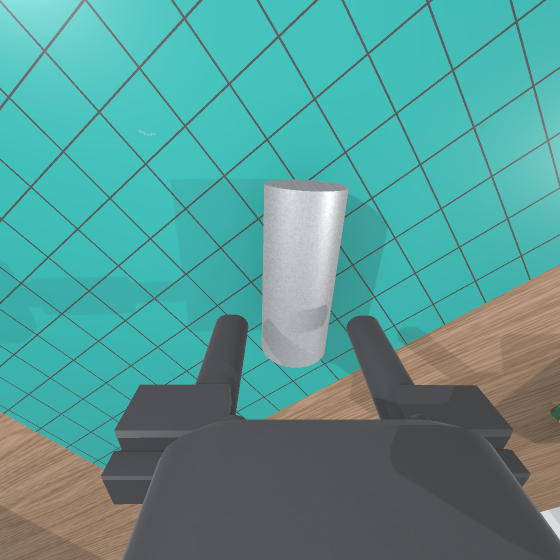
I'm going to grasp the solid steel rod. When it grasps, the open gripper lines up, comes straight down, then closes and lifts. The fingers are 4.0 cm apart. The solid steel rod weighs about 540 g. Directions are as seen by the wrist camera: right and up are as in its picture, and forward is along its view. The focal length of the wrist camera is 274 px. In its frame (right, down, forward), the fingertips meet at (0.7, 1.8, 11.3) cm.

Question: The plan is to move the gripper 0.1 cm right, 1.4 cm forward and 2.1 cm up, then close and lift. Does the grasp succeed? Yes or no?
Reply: Yes
